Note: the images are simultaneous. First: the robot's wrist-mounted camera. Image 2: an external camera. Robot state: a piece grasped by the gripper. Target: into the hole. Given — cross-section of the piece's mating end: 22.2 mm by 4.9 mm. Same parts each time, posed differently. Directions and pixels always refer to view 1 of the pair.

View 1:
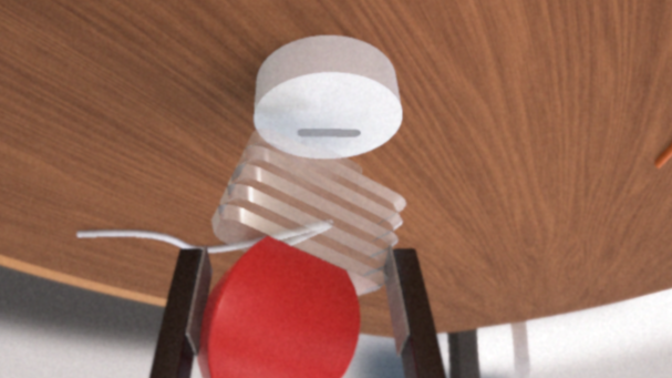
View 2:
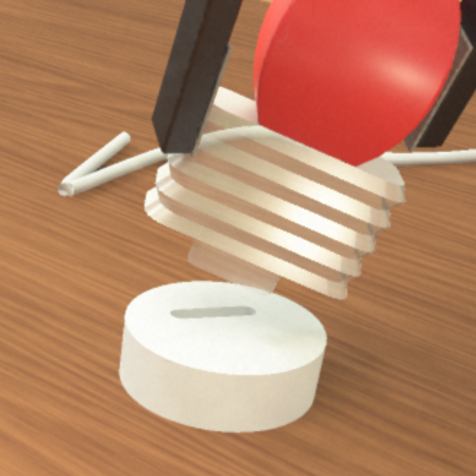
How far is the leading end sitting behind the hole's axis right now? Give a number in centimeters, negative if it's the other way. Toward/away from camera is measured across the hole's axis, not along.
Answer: -0.59
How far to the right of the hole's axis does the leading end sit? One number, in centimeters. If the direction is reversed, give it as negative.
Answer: 0.08
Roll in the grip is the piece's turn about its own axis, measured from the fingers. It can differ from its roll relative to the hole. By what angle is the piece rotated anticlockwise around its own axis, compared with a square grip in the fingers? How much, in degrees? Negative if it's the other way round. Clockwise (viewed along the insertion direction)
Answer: -21

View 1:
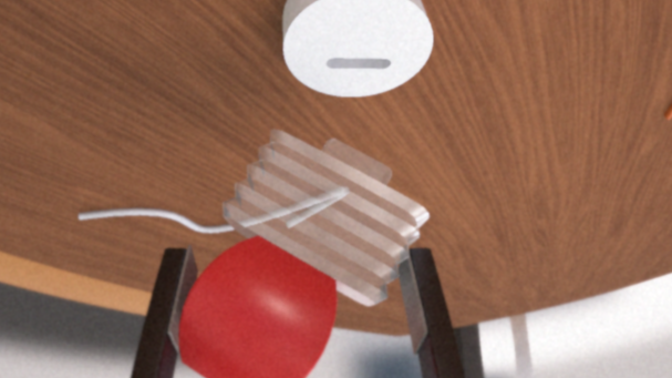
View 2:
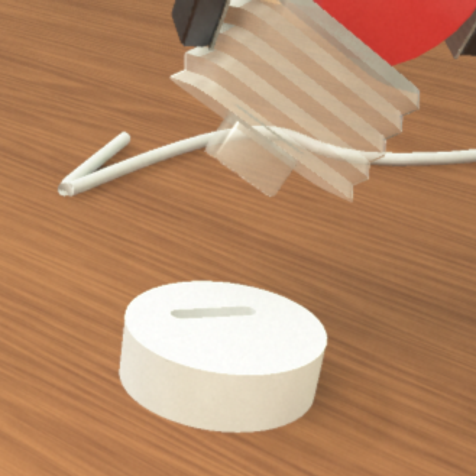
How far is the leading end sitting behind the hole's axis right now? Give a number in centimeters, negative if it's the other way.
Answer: 0.39
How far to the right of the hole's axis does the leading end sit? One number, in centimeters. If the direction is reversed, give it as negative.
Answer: -0.39
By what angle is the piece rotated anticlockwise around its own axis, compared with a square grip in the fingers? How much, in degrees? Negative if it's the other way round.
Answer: 2
